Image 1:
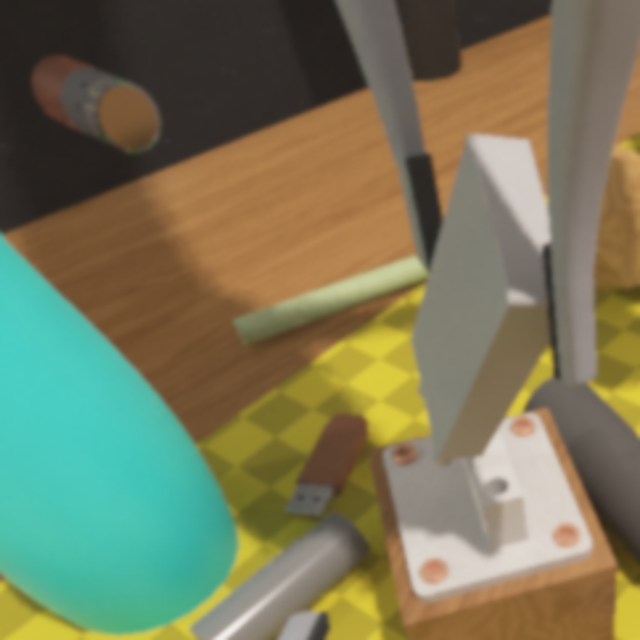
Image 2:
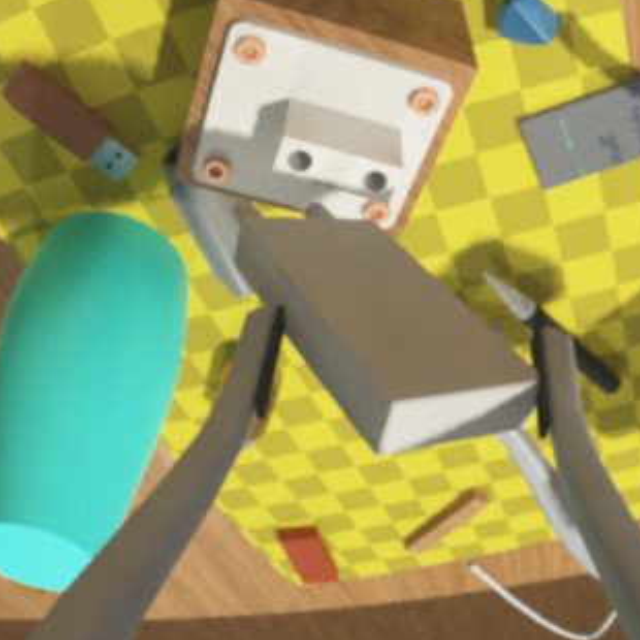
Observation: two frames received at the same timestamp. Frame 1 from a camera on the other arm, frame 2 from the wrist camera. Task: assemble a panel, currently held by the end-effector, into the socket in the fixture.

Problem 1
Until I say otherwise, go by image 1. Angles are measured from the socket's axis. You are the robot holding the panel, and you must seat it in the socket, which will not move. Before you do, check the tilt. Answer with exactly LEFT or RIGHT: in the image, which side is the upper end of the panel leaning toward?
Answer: RIGHT
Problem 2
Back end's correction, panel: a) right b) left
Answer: b
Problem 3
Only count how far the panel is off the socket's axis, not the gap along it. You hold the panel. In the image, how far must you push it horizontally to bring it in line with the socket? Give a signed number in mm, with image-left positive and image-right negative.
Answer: -10.4 mm
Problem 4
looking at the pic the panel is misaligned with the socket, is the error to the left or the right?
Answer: to the left
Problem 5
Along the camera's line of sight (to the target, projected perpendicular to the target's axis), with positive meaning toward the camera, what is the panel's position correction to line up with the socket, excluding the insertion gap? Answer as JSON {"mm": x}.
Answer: {"mm": 9.3}
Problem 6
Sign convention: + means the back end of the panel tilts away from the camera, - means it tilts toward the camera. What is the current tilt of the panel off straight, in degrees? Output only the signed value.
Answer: -24
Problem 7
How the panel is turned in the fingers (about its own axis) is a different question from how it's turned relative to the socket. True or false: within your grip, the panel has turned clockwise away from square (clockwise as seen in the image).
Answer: True
